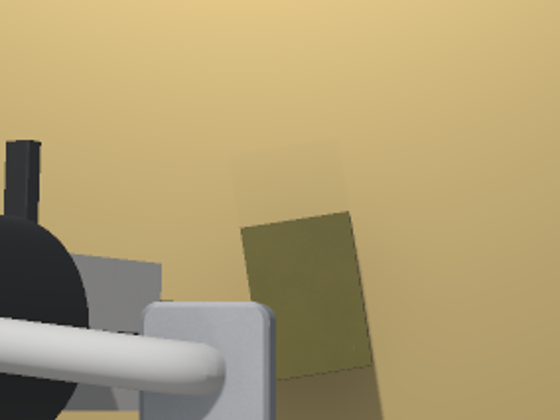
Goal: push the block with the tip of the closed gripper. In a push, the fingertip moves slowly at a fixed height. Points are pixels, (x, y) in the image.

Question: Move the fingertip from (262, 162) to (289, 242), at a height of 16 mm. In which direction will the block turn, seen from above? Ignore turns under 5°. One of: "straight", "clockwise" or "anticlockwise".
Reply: straight
